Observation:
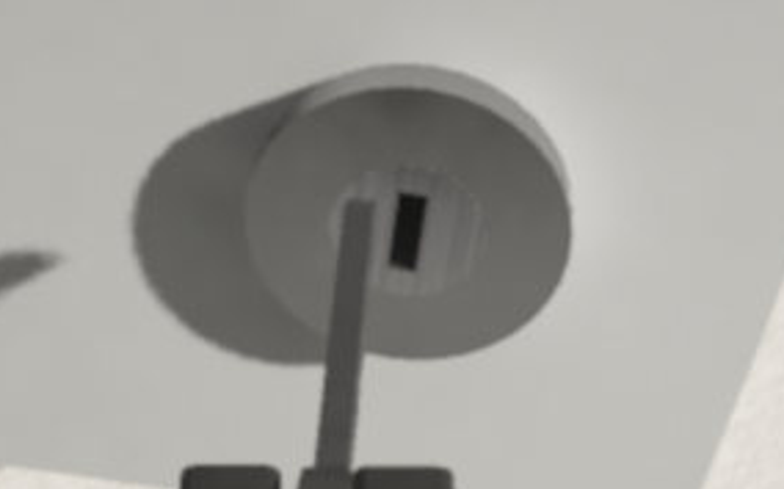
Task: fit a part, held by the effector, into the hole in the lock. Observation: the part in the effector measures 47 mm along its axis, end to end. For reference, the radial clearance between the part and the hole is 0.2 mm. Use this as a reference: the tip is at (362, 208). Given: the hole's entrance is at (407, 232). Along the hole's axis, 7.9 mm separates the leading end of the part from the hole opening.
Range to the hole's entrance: 12.1 cm
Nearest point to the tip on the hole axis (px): (399, 281)
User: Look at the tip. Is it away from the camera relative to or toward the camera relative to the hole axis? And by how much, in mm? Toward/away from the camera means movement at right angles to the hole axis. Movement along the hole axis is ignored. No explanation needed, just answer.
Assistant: 6.6 mm toward
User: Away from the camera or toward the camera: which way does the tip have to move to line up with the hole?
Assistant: Away
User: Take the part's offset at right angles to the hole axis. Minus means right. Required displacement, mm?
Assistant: -4.2 mm
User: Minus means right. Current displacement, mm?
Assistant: 4.2 mm
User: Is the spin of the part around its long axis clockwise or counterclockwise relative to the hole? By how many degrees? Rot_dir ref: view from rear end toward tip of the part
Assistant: 5° counterclockwise
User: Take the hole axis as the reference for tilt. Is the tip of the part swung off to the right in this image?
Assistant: No.
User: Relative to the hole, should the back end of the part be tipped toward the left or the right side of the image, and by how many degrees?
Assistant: Toward the left side, 4 degrees
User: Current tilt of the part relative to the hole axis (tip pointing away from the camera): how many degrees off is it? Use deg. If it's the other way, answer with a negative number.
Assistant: -19
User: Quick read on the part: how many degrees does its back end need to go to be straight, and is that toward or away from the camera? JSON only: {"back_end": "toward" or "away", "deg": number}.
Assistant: {"back_end": "toward", "deg": 19}
